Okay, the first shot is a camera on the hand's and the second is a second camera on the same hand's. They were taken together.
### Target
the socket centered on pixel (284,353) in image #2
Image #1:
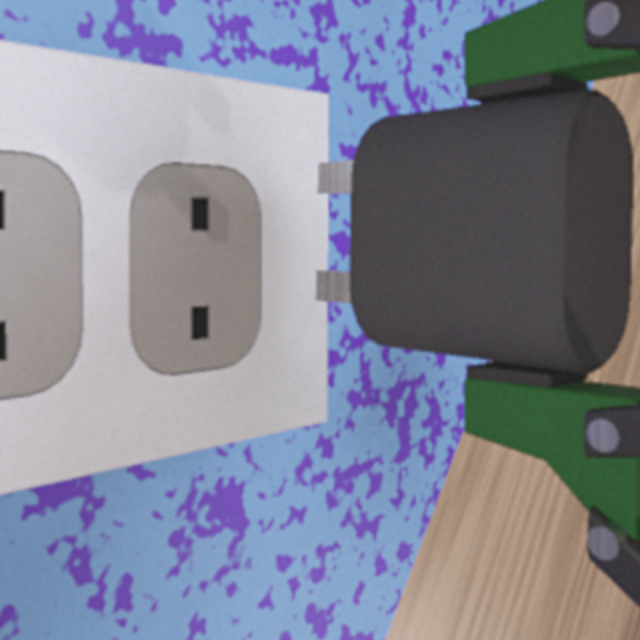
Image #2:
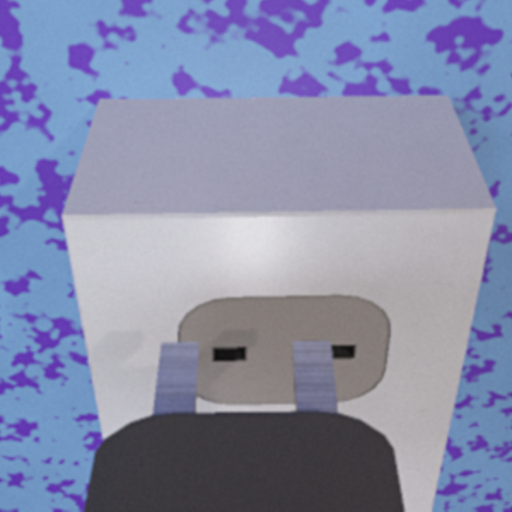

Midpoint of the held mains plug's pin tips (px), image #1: (321, 232)
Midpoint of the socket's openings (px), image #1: (200, 268)
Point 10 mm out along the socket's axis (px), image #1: (231, 270)
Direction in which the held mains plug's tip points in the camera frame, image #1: [-0.67, -0.03, 0.74]
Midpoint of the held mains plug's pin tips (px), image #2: (246, 347)
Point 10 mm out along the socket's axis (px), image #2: (286, 401)
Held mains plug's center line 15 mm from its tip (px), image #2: (245, 438)
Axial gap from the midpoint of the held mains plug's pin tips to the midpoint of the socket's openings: 14 mm
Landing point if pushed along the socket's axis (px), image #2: (246, 280)
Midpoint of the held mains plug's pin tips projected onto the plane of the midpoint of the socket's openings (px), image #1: (276, 232)
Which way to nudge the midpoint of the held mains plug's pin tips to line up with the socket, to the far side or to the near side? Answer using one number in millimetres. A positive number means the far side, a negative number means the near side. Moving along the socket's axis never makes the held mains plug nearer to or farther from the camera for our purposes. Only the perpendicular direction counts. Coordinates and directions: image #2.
21
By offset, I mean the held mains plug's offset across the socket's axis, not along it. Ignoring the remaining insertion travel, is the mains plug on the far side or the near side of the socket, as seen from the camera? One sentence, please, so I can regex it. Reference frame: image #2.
It is on the near side.
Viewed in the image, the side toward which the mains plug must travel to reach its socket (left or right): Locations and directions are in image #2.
Right
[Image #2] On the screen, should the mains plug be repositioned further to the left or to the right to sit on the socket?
It should be repositioned further to the right.
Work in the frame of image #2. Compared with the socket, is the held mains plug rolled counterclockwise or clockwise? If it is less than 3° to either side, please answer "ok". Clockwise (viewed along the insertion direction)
ok
